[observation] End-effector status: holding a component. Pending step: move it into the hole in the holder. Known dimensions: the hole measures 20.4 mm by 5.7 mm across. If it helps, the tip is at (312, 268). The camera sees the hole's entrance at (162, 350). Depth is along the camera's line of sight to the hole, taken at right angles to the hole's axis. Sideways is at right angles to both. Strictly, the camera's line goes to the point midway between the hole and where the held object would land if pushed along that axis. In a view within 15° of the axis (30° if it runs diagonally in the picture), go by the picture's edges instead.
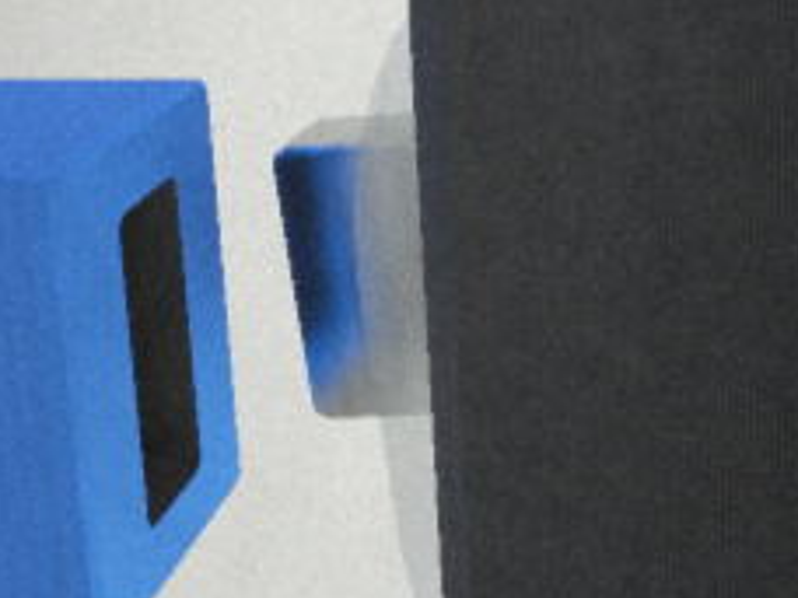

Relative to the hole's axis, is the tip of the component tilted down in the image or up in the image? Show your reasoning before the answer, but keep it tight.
Tip at (312, 268)
10 mm back along its center line: (454, 260)
If it were straight, that would be at (458, 267)
The difference has a component of 7.3 px up in the image
At about 15.73 px/mm, that's 7.3 / 15.73 = 0.5 mm
Its back end leans asin(0.5 / 10) = 3° that way, so its tip points down in the image
=> down
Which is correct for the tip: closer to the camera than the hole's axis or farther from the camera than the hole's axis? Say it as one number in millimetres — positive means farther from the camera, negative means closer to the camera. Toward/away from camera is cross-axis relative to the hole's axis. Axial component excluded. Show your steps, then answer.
Tip at (312, 268), hole at (162, 350)
Gap along the axis ≈ 4.8 mm
Pushed straight in, it lands at (243, 268)
Its miss has a component of 63.3 px farther from the camera
Scale that way ≈ 7.92 px/mm
Offset = 63.3 / 7.92 = 8.0 mm
=> 8.0
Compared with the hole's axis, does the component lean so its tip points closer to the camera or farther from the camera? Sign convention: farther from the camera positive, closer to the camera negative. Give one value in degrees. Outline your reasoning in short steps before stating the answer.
If it were straight, the component would be seen about 67° from end-on
It's seen about 62° from end-on
Its back end leans 67 - 62 = 5° closer to the camera, so its tip points farther from the camera
=> 5
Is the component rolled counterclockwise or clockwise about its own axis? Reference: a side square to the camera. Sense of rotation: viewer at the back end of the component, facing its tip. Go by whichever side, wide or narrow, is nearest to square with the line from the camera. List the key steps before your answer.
Across its tip, its midline runs from (291, 138) to (333, 393)
Square to the camera, that would run from (328, 125) to (295, 423)
So it's rolled about 29° counterclockwise
=> counterclockwise
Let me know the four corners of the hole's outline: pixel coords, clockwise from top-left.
(117, 218), (175, 171), (202, 466), (149, 534)
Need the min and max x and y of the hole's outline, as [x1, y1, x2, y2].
[117, 171, 202, 534]
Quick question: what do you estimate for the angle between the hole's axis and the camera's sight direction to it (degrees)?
62 degrees
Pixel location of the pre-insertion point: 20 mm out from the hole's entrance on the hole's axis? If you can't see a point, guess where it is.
(491, 348)
